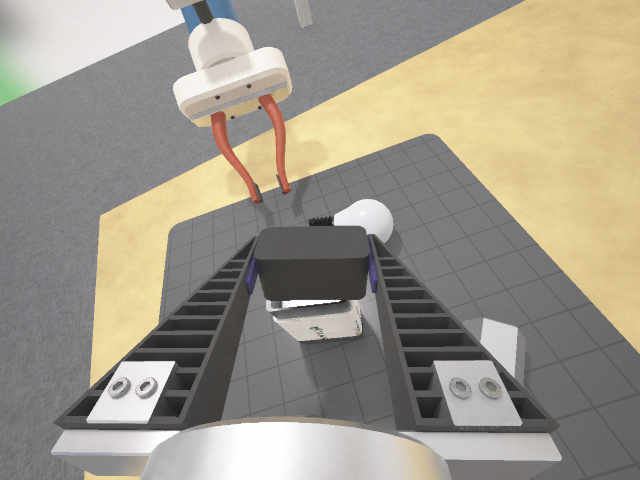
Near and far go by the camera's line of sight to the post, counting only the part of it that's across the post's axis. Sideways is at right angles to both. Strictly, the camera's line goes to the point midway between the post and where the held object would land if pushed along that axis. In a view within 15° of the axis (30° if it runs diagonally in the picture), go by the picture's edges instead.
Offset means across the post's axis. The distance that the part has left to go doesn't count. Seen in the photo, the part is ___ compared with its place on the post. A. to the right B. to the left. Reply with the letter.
A
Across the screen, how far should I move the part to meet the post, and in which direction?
7.0 mm to the left
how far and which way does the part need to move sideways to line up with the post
7.0 mm left
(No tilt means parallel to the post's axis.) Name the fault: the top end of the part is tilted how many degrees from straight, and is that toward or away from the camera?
11 degrees away from the camera
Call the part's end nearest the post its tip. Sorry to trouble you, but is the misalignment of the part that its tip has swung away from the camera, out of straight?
No
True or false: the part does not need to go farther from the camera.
False
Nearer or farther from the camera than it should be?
nearer
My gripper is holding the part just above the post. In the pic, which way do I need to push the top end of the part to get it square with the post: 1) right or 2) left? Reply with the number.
2
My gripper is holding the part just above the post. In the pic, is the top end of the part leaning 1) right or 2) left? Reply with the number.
1
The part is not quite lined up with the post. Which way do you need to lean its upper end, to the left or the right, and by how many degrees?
To the left, 18°
